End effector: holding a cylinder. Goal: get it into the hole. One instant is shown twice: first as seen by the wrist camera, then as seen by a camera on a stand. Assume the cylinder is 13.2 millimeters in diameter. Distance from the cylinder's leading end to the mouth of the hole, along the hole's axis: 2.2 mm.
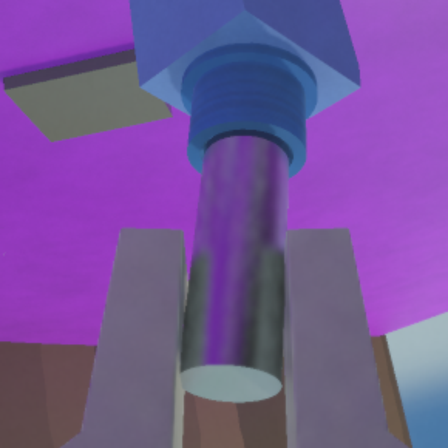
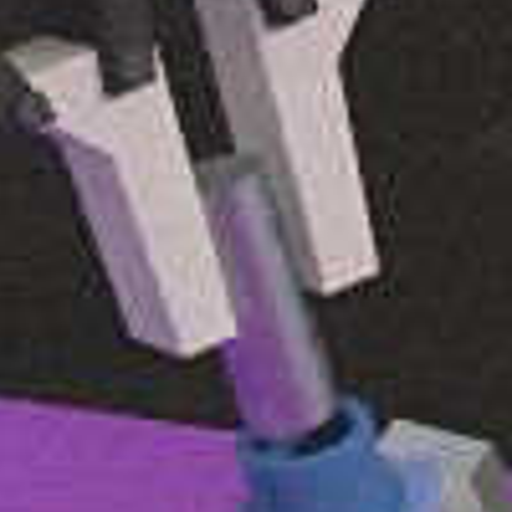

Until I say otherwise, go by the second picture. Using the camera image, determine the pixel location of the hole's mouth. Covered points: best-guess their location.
(303, 430)
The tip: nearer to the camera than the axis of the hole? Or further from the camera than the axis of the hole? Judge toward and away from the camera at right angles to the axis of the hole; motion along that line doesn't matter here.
Further
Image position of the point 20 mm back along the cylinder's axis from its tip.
(250, 284)
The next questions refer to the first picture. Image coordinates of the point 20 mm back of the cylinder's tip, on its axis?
(237, 275)
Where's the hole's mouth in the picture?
(246, 156)
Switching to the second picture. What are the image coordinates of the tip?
(293, 413)
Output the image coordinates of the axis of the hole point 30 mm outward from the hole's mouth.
(250, 237)
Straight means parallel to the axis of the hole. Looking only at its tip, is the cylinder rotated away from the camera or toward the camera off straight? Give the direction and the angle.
Toward the camera, 4°
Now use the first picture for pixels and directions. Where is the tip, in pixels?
(246, 162)
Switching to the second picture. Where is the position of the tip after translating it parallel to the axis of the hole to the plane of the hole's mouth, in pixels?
(297, 427)
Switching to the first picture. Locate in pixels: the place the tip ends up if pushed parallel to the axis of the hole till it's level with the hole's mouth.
(246, 151)
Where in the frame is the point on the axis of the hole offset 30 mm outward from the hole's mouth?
(238, 336)
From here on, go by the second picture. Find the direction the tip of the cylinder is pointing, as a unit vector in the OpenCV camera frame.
[0.33, 0.86, 0.40]
